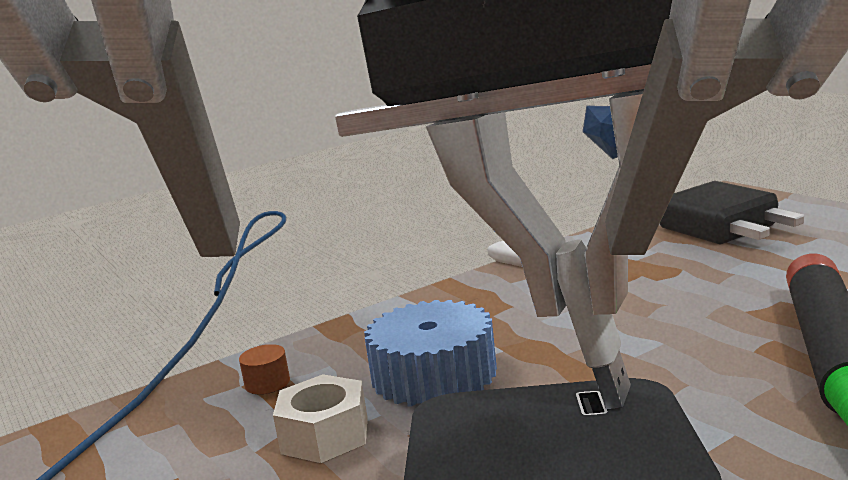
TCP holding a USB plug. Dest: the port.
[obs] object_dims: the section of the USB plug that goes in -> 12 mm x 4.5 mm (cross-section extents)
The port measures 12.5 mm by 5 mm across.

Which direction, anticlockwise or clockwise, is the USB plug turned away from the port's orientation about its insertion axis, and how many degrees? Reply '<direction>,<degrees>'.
clockwise,21

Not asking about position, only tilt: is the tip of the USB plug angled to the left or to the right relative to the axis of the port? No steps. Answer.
Right

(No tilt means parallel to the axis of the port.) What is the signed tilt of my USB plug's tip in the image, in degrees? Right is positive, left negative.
13°

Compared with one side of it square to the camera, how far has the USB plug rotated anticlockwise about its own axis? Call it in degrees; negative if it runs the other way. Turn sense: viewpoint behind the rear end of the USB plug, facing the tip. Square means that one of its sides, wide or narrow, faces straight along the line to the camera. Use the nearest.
-19
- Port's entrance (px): (591, 402)
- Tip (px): (618, 397)
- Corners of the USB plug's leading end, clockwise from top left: (614, 387), (631, 385), (623, 408), (605, 410)
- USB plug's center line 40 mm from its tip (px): (570, 253)
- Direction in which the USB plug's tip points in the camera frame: [0.34, 0.92, 0.19]
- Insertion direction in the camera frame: [0.11, 0.97, 0.23]
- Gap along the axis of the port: 1.0 mm
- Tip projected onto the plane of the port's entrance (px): (618, 401)
